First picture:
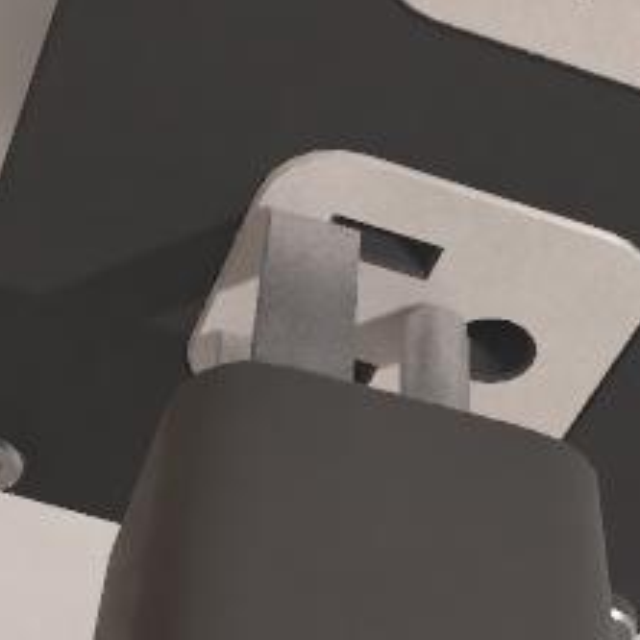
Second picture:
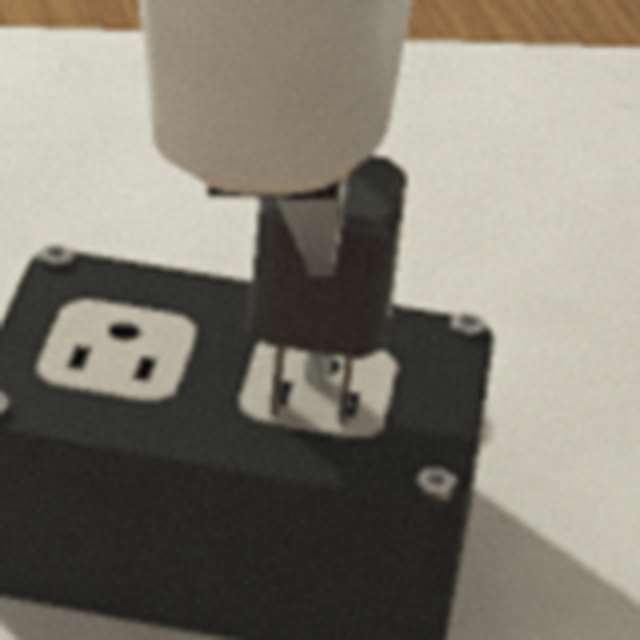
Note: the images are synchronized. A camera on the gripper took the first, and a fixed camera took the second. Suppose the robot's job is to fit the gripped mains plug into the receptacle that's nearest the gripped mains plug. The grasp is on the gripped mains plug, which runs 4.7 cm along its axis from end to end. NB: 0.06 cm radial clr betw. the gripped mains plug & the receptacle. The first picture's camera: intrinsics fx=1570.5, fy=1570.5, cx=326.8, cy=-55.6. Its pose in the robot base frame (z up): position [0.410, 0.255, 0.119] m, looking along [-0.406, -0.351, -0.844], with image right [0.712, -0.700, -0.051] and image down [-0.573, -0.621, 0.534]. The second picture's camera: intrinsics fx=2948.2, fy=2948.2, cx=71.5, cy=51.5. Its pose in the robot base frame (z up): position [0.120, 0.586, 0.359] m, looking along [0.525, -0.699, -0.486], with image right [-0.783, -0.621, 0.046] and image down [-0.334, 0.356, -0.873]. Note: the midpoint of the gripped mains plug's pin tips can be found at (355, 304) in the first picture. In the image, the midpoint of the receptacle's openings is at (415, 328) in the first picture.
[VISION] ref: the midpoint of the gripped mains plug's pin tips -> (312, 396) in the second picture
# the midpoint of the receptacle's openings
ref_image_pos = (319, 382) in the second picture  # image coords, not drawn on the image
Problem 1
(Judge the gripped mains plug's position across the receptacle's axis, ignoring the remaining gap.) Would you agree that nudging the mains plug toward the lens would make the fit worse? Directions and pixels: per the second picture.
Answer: Yes
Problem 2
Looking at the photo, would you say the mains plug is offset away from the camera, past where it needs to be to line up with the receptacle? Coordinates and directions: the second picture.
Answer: No
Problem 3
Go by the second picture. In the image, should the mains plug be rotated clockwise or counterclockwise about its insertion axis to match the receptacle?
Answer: clockwise
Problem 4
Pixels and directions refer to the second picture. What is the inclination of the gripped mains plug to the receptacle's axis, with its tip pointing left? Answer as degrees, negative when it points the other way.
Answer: 0
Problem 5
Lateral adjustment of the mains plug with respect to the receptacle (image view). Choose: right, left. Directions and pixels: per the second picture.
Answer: Right
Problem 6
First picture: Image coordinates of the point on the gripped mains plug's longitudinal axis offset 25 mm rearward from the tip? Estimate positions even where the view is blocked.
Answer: (340, 618)
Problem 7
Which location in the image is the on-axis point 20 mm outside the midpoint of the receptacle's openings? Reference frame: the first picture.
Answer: (414, 569)
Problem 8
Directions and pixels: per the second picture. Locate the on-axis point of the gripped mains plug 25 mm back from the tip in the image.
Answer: (323, 284)
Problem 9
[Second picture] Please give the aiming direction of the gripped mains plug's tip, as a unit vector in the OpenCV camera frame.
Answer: [-0.05, 0.87, 0.49]
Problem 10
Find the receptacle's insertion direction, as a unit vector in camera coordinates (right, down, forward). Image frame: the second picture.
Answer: [-0.05, 0.87, 0.49]
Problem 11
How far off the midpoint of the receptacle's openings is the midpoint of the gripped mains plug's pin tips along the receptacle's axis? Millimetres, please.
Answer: 0 mm
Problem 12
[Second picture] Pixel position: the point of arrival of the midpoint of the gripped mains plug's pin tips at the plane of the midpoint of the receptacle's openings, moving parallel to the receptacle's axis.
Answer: (312, 396)
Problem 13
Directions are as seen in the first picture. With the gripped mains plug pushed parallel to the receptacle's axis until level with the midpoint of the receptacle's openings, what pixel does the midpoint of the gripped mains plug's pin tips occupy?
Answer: (356, 302)
